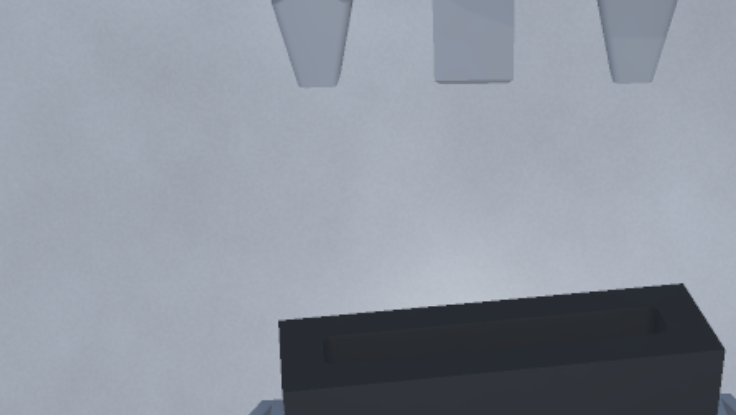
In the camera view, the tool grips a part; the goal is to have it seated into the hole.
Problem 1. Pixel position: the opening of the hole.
(494,334)
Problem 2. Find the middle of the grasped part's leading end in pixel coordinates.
(474,76)
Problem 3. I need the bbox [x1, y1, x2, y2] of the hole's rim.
[320, 305, 670, 365]
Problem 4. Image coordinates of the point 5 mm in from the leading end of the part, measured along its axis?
(473,22)
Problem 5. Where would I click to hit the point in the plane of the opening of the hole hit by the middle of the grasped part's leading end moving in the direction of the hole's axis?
(477,345)
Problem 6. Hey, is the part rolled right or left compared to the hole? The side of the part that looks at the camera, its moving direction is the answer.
Left
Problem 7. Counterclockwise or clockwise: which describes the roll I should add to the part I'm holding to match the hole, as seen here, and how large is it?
Counterclockwise, 10°.
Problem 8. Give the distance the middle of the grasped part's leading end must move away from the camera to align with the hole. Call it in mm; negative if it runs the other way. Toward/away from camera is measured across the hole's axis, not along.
2.3
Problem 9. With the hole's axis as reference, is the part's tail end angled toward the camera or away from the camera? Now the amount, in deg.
0°
